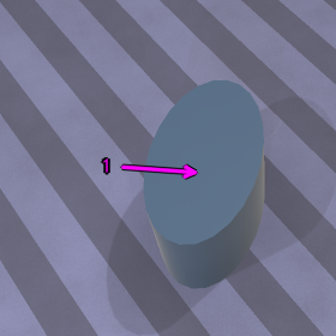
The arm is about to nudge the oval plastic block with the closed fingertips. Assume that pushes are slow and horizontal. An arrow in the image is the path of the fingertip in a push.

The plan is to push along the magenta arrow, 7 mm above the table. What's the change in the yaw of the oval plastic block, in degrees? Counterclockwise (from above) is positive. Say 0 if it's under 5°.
-8
